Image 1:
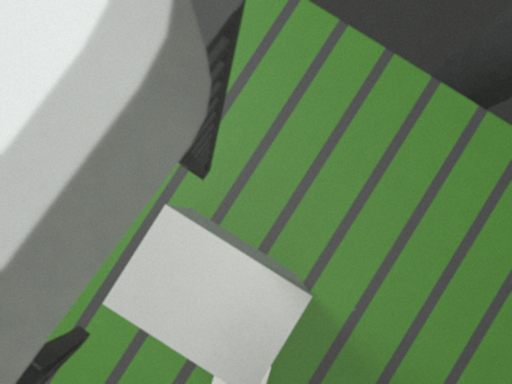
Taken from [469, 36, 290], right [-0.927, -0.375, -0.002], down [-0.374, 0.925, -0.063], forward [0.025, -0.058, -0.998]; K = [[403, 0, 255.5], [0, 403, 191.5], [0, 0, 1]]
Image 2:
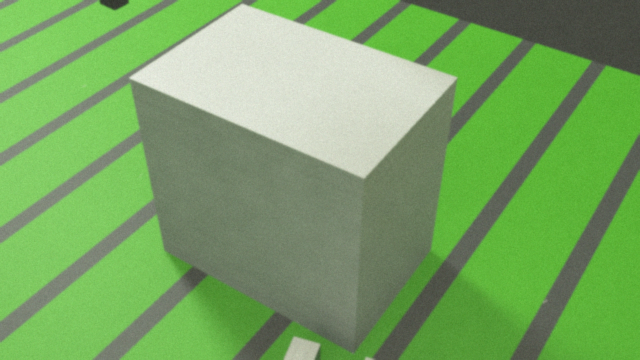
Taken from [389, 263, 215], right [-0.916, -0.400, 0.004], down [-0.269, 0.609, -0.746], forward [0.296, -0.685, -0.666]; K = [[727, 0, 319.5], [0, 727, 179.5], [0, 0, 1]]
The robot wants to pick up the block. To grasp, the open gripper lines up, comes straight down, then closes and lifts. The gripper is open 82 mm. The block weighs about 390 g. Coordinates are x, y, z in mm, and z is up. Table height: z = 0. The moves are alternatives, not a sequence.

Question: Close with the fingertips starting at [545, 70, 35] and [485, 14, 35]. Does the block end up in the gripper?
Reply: No.

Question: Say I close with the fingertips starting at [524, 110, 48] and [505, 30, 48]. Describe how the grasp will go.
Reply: It's held firmly, and lifts cleanly.

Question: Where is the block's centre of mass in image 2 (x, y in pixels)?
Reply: [295, 172]

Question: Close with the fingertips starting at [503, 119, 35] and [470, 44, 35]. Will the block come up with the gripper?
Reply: Yes.

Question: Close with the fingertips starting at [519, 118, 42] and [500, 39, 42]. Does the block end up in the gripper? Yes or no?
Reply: Yes

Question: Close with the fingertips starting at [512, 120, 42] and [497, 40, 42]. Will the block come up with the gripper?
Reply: Yes

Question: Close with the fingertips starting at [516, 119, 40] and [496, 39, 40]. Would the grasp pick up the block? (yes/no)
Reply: yes

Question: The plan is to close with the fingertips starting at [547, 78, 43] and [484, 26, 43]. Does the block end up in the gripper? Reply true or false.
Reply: false

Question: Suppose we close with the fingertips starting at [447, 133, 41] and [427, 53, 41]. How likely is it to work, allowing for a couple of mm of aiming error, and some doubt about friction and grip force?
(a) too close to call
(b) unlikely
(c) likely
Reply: c
